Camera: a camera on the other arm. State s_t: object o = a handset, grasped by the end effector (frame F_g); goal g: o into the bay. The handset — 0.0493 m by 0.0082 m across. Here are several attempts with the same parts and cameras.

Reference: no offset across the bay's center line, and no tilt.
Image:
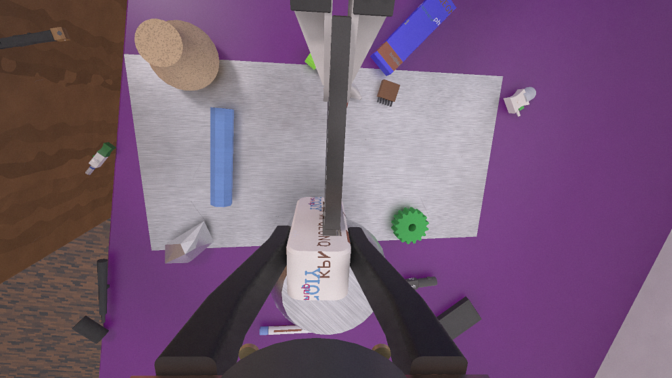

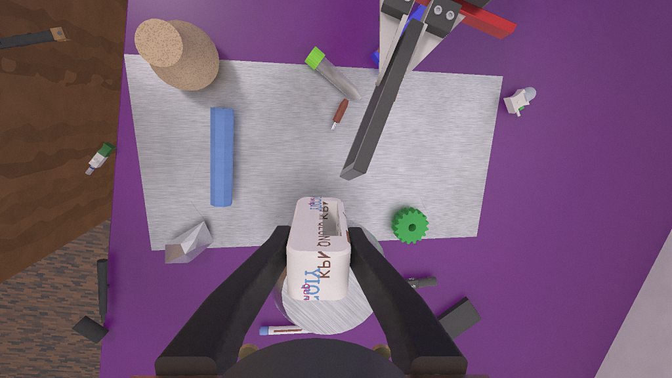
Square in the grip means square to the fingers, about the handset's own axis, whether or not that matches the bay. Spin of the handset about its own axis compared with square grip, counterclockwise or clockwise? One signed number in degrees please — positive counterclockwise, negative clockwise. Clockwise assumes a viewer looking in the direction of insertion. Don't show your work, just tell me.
4.1
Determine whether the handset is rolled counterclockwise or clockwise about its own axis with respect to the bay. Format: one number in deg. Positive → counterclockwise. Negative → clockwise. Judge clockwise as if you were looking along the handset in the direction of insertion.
1.1
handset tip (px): [350, 175]

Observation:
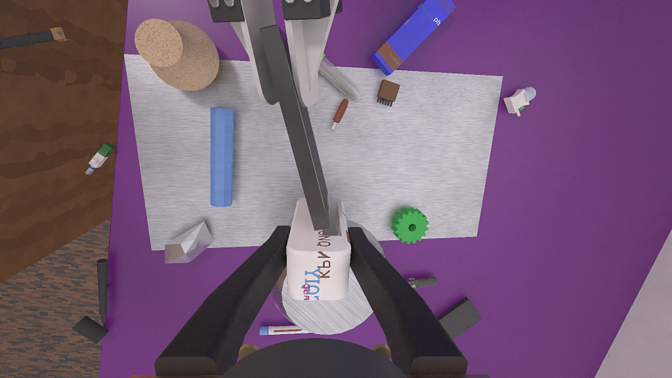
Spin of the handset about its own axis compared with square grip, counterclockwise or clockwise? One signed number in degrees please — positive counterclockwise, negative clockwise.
22.2
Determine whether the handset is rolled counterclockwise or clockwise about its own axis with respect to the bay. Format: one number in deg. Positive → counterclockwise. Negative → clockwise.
-0.7
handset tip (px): [322, 211]

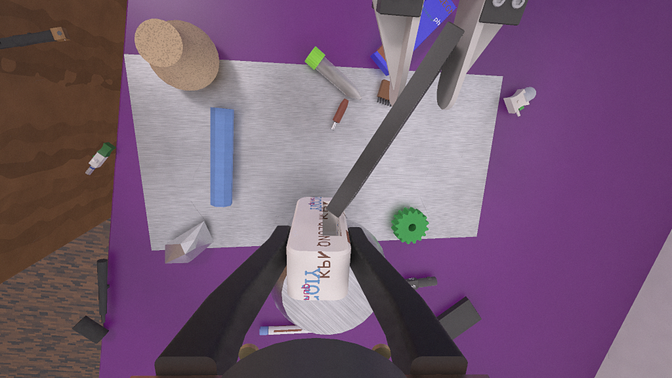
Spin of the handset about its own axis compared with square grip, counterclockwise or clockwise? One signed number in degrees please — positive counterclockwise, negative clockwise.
-17.8
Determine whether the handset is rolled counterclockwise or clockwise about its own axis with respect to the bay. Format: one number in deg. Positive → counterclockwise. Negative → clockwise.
-17.6
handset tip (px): [341, 203]

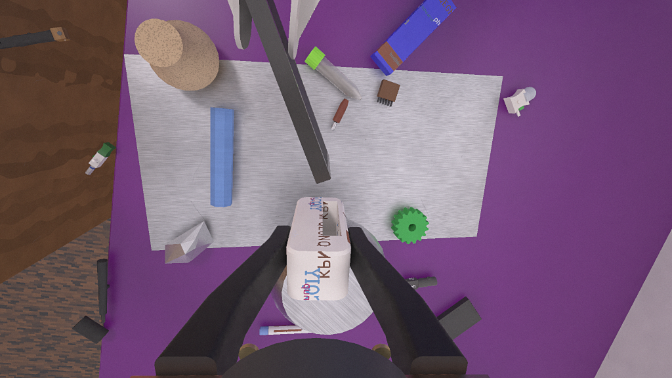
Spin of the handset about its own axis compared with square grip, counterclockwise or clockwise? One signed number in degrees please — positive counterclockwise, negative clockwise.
0.6
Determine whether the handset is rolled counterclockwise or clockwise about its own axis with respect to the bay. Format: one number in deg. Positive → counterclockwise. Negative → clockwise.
0.0
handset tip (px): [323, 168]

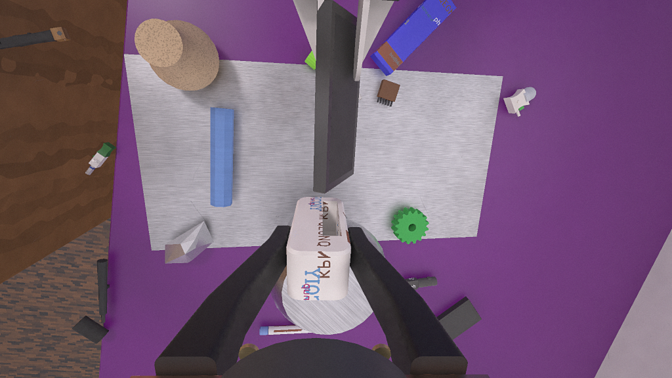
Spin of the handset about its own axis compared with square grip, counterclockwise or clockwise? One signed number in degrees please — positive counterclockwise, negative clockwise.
-25.5
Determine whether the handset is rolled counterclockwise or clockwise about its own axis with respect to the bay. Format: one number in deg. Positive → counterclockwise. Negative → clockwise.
-25.5
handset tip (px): [335, 182]

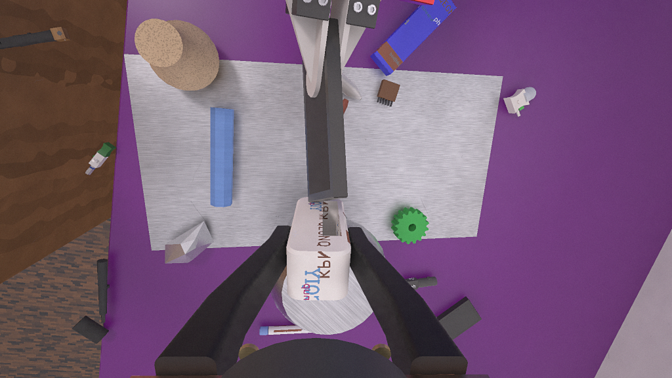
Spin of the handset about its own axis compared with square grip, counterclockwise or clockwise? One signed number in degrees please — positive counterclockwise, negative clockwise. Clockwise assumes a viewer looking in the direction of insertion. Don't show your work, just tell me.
0.1
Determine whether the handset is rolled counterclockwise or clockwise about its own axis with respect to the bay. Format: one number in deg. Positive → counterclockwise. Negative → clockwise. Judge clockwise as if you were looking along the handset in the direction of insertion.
18.7
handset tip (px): [325, 200]

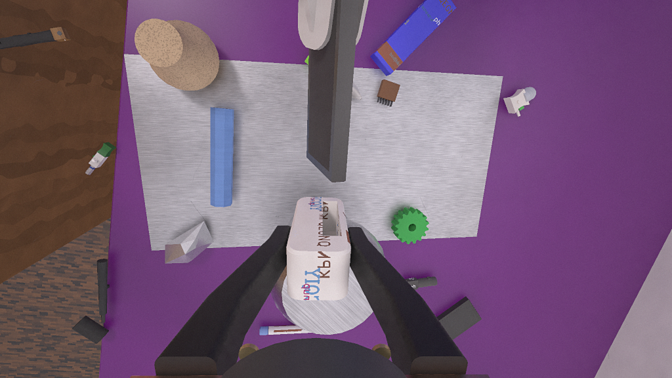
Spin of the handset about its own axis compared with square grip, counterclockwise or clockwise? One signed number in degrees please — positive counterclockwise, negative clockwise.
-23.5
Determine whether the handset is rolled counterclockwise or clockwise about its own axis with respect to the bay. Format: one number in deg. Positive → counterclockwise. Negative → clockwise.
18.4
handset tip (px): [323, 168]
